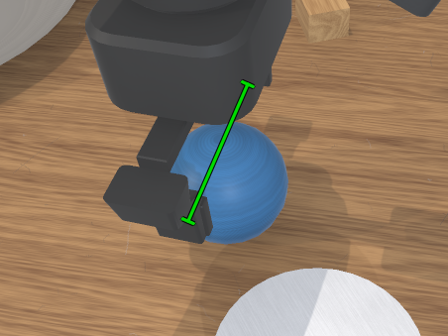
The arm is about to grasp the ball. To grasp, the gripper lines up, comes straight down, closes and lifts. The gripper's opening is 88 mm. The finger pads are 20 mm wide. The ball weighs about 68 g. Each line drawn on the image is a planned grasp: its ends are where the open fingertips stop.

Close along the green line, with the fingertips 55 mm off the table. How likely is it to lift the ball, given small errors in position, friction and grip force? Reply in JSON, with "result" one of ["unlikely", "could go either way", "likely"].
{"result": "unlikely"}
